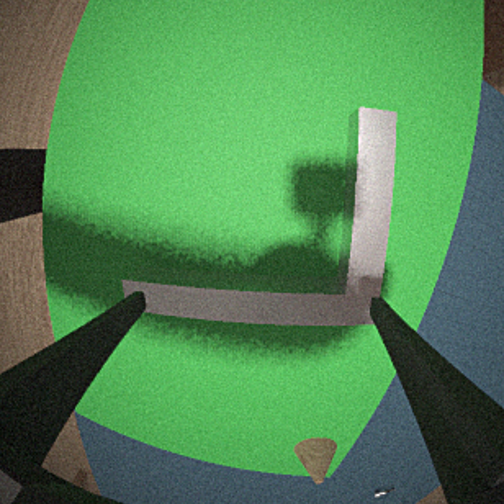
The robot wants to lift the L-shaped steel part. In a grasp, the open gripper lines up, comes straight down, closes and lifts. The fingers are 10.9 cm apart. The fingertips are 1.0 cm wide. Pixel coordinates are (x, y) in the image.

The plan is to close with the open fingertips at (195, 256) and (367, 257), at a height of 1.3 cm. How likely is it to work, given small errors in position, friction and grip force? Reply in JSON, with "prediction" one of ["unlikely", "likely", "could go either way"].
{"prediction": "unlikely"}
